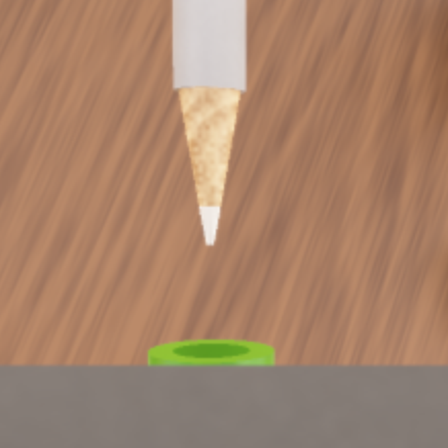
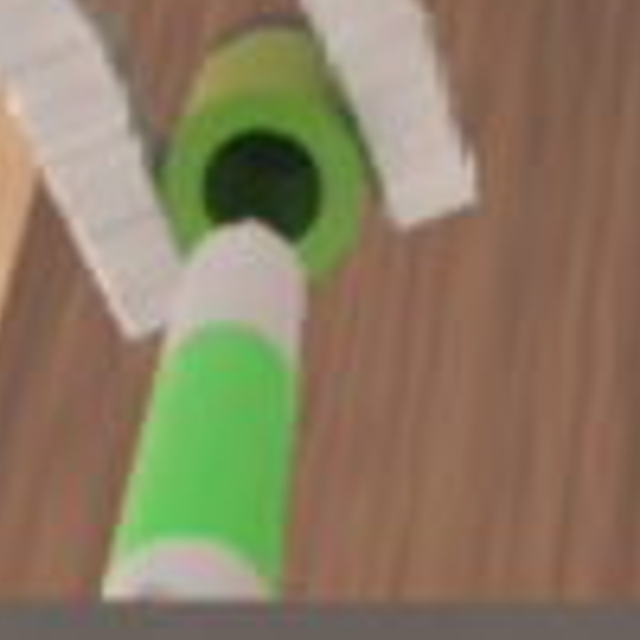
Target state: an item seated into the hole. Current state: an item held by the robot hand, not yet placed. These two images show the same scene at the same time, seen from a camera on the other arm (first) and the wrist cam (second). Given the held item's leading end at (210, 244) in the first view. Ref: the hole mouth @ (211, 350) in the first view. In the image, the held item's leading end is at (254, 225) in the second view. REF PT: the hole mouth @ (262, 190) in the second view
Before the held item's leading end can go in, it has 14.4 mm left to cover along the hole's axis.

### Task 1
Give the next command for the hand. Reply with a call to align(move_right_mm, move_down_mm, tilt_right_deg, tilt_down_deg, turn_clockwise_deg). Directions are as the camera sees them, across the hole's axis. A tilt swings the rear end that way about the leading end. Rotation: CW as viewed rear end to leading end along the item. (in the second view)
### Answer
align(0.1, 0.0, 0, -2, 0)
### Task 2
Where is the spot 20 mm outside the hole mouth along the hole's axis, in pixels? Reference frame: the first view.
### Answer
(208, 200)
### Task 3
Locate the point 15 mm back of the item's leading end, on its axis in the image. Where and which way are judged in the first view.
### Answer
(209, 126)
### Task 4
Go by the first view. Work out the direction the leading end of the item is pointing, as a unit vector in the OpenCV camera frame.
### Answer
[-0.02, 0.97, 0.22]
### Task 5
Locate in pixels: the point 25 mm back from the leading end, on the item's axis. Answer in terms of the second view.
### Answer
(240, 305)
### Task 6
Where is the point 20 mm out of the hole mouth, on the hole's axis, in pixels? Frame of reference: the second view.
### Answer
(252, 239)
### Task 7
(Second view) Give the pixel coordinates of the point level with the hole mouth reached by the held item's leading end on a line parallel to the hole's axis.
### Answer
(260, 191)
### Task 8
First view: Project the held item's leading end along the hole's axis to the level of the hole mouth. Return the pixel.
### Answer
(212, 350)
